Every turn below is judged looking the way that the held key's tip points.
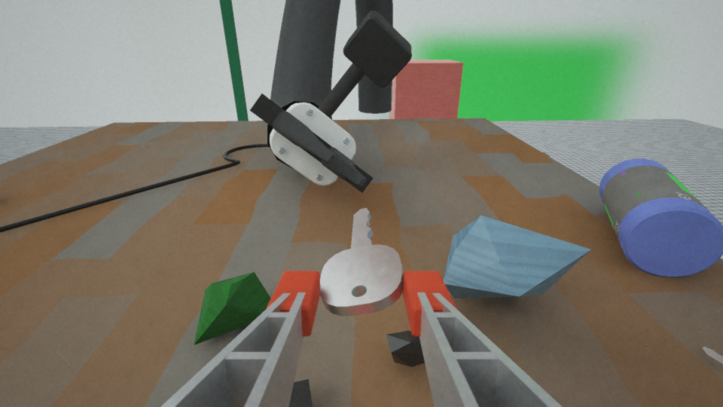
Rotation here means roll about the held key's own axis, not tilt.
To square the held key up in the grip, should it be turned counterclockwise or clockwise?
Clockwise
